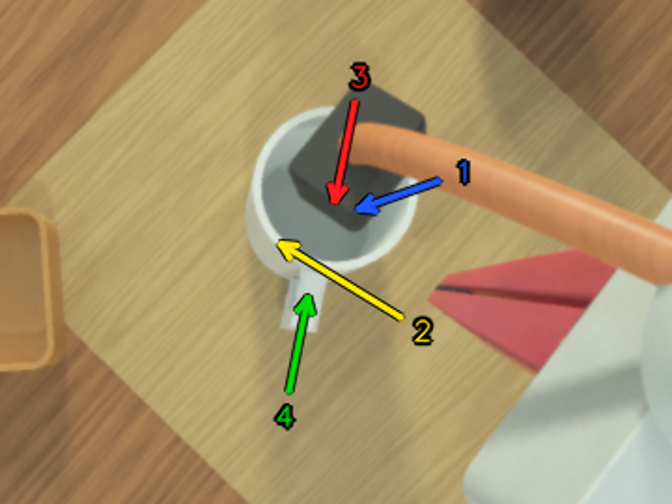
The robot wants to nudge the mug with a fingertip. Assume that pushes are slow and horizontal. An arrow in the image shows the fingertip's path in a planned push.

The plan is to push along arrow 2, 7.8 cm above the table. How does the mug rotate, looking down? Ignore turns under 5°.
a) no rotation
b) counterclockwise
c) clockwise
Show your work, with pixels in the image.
The push goes from (400, 317) to (280, 243).
In the image, it goes mostly left.
The center of mass is at (317, 218). Projected to the push's height, it's at (328, 205).
The push's line passes below the center of mass.
Pushing left, below the center of mass, turns it clockwise.
Answer: c
